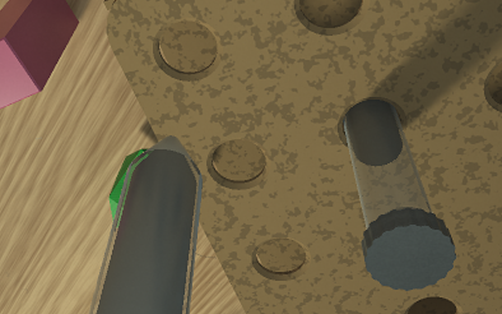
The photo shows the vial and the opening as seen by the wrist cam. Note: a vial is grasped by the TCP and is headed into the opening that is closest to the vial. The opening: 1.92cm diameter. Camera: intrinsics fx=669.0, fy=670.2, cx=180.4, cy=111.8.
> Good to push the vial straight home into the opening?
Yes. It's lined up and straight, so push it straight in.
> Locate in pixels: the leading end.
(171, 143)
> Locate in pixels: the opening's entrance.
(187, 50)
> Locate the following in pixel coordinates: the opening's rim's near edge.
(192, 23)
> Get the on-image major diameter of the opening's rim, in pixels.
59
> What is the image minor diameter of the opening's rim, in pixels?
53
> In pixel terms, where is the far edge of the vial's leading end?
(169, 150)
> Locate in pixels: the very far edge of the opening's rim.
(182, 76)
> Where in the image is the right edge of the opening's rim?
(216, 55)
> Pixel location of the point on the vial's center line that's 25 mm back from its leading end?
(159, 205)
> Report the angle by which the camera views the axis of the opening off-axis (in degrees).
26
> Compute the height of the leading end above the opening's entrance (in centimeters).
5.4
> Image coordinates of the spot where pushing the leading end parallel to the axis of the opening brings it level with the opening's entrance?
(188, 50)
